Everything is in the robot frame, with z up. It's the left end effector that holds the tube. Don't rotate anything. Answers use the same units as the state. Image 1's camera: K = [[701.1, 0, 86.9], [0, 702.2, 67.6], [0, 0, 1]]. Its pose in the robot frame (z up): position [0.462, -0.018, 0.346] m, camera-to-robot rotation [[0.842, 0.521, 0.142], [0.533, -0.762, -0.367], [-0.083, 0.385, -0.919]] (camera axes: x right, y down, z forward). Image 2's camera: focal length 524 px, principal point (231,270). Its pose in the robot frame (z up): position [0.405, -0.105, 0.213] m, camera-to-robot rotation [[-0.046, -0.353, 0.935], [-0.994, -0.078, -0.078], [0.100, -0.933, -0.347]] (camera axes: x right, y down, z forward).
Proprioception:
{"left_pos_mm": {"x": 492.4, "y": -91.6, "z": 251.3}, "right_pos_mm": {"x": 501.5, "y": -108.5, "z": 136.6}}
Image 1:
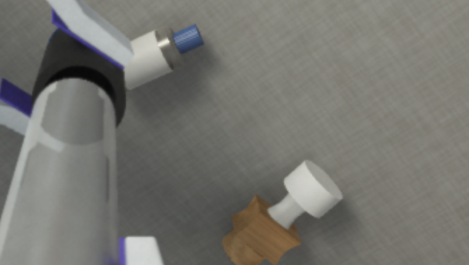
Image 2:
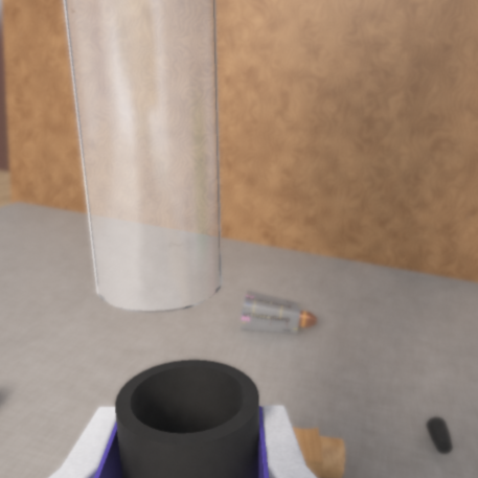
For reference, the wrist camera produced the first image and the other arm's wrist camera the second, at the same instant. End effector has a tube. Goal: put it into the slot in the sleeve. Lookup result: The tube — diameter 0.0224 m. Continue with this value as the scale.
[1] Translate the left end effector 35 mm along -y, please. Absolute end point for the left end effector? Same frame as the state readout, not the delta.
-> {"x": 492.4, "y": -126.6, "z": 251.3}
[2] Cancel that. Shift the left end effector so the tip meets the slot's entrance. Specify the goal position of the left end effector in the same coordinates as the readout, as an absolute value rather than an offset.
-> {"x": 495.4, "y": -98.2, "z": 226.8}
